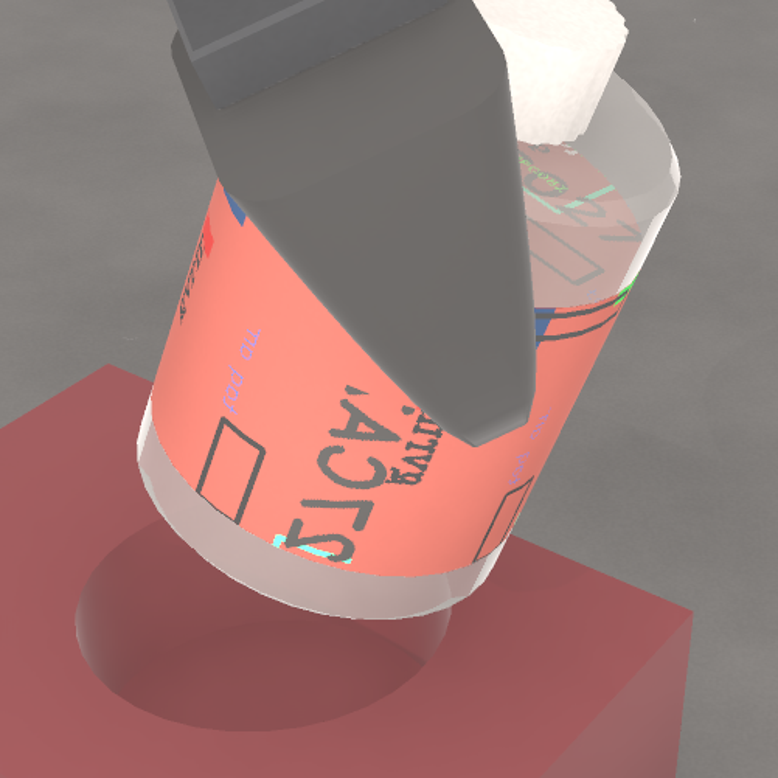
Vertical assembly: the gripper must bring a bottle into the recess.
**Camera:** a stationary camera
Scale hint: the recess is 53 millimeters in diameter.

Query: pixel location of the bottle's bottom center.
[320, 495]

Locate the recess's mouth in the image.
[265, 603]

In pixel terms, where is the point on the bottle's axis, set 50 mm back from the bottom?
[441, 193]

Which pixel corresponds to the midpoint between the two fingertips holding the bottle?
[422, 273]

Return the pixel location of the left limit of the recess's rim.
[75, 616]

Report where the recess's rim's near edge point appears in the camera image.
[271, 730]

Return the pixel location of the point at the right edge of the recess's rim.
[450, 590]

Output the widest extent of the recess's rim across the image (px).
376 px

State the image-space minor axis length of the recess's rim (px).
235 px

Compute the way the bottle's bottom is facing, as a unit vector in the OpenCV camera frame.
[-0.37, 0.72, 0.58]

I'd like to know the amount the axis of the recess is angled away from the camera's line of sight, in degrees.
51 degrees

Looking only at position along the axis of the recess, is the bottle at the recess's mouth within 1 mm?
no

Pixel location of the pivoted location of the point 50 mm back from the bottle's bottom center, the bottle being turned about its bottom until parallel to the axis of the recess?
[302, 163]

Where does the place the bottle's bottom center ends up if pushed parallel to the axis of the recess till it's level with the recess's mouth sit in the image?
[325, 591]

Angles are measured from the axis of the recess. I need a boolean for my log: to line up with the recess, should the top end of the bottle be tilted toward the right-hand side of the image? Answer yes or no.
no

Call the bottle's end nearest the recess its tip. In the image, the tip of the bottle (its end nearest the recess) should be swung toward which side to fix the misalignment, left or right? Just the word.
right

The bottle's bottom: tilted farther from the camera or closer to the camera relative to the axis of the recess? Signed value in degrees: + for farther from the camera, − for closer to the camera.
4

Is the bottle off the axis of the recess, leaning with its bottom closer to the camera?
no

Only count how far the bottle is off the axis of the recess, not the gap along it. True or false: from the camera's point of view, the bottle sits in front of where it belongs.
False

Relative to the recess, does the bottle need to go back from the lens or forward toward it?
Forward toward the lens, 1.7 mm.
